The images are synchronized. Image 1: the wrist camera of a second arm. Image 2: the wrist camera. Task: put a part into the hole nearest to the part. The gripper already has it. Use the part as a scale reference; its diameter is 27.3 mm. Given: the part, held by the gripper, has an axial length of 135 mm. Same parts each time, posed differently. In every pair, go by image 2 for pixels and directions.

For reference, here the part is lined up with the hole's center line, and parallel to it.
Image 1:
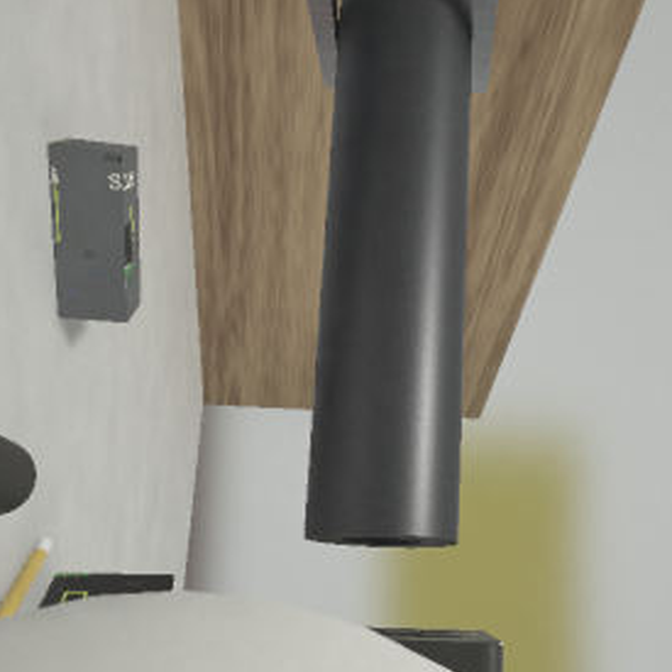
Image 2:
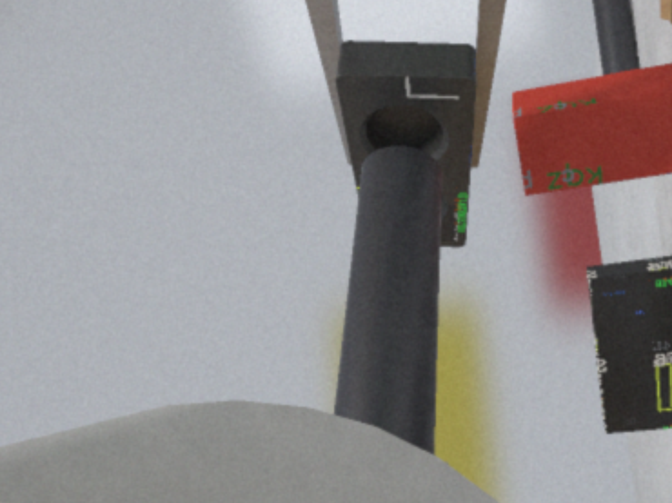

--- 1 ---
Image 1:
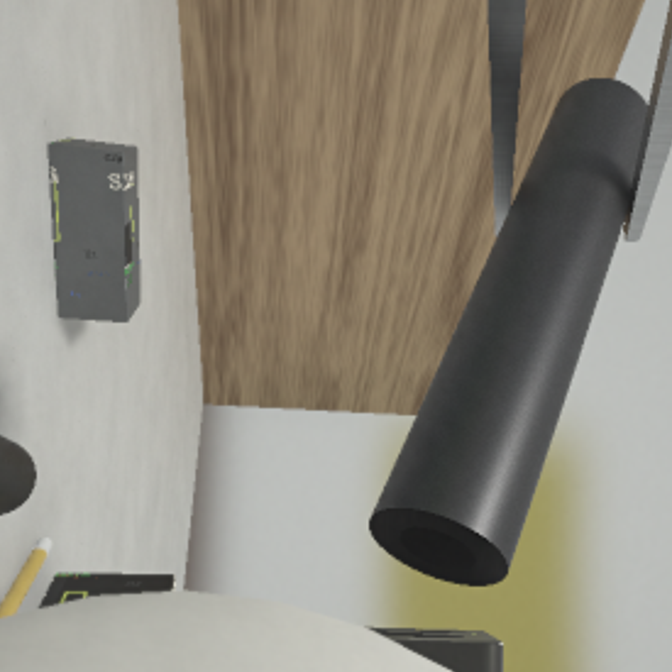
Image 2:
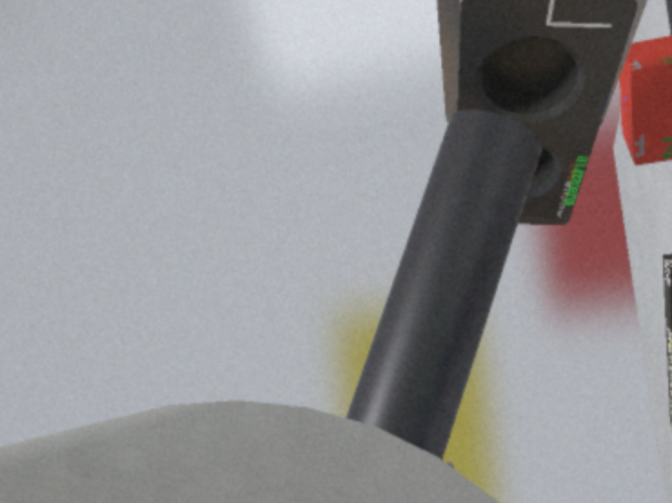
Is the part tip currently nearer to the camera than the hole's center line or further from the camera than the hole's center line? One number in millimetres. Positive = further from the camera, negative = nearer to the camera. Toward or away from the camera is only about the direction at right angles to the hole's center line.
4
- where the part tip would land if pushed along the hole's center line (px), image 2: (494, 96)
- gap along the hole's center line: 15 mm

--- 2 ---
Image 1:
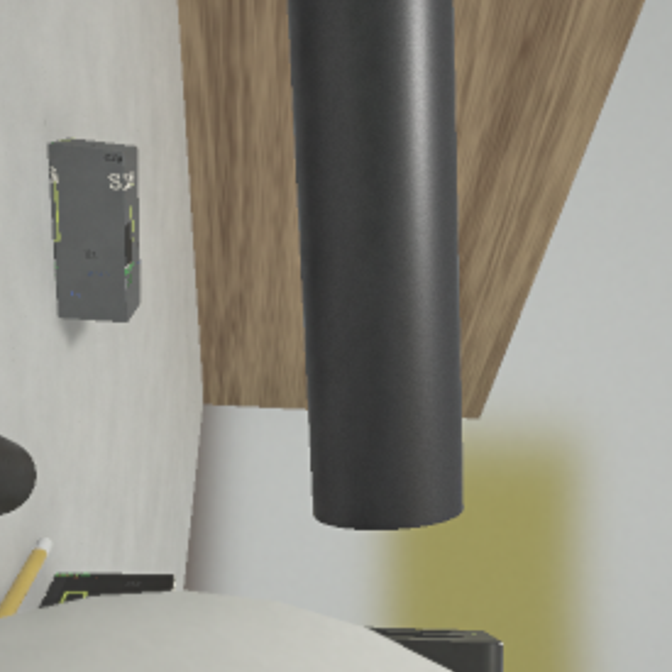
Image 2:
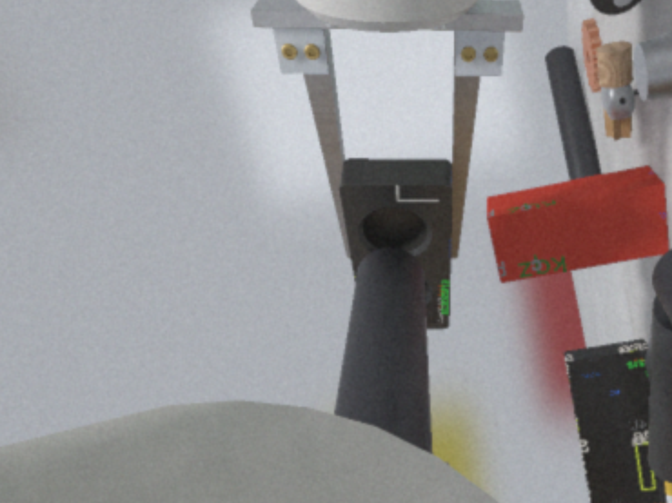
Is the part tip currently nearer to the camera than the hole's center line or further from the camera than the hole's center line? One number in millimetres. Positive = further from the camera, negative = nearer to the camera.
3
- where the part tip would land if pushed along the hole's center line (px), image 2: (393, 238)
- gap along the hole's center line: 22 mm

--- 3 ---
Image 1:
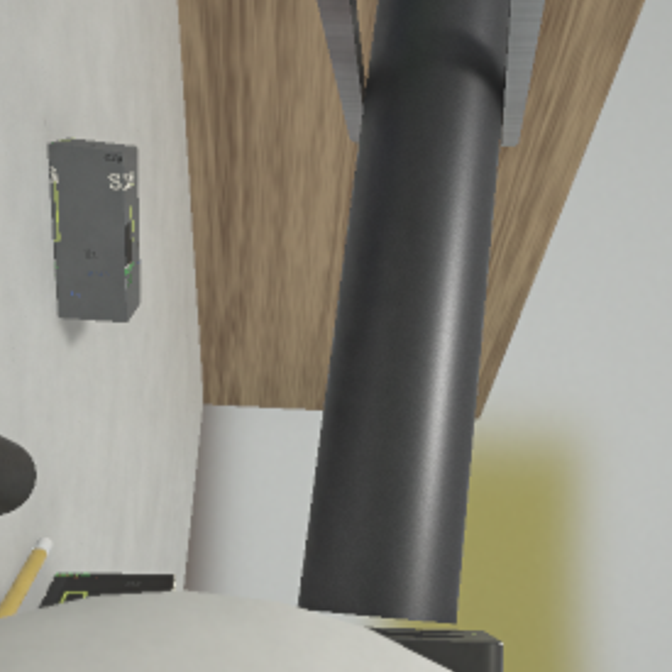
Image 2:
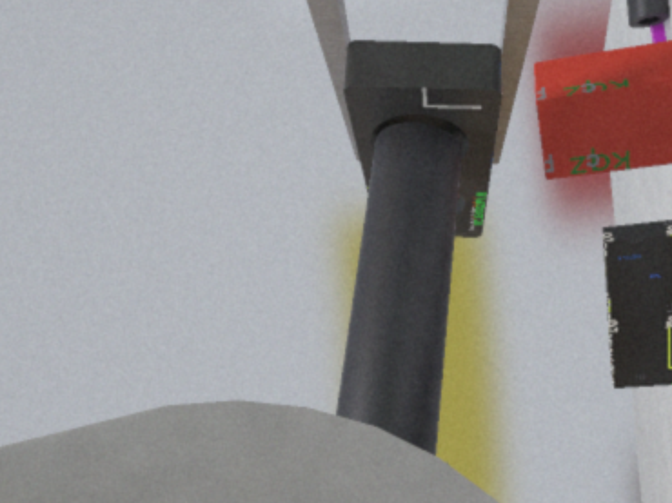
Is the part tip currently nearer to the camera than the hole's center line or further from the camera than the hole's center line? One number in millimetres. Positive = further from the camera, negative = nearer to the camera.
-2
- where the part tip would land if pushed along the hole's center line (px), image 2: (419, 140)
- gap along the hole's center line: 3 mm

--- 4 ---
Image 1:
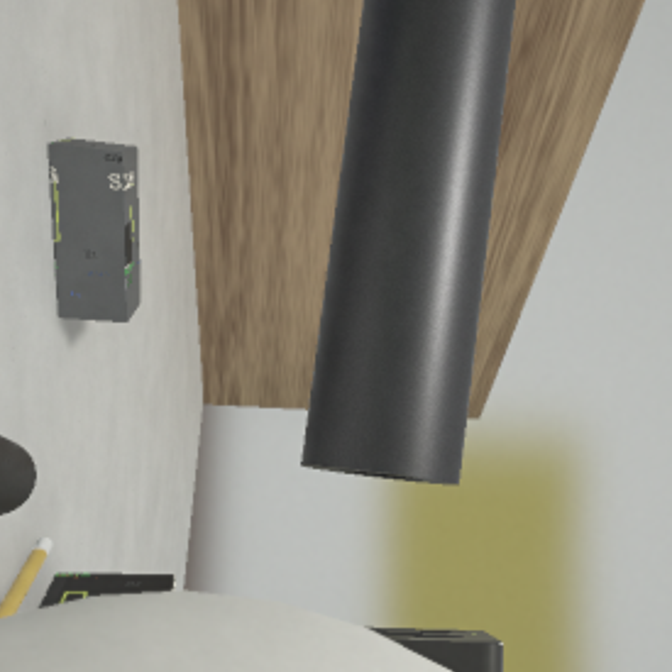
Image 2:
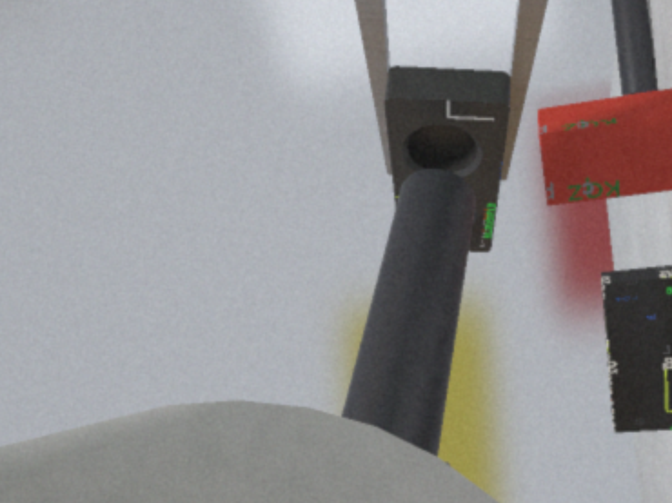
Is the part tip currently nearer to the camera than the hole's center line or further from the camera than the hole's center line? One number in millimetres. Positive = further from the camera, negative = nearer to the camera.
-7
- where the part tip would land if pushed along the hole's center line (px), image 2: (442, 141)
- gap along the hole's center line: 27 mm

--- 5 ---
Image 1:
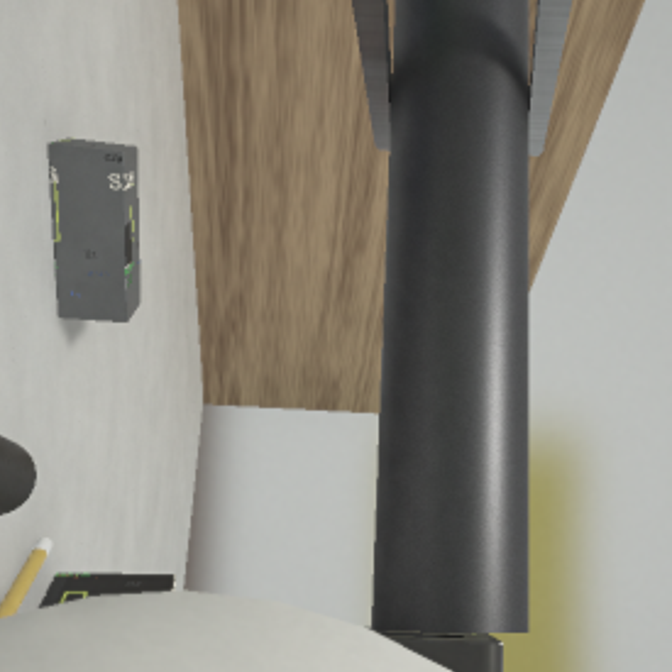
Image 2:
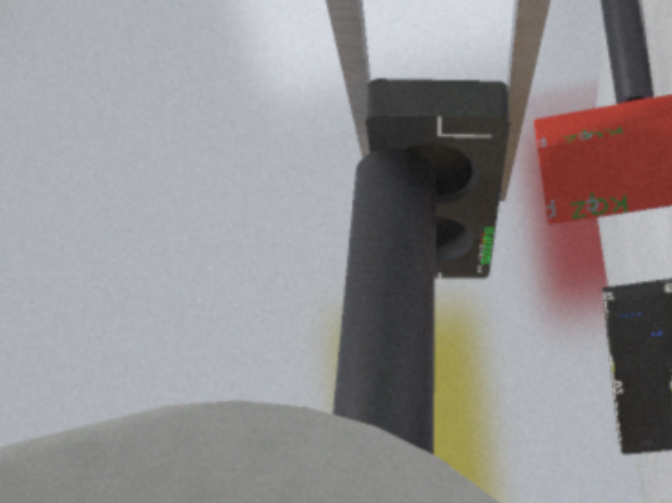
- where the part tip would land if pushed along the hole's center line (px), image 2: (396, 174)
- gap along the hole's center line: 1 mm
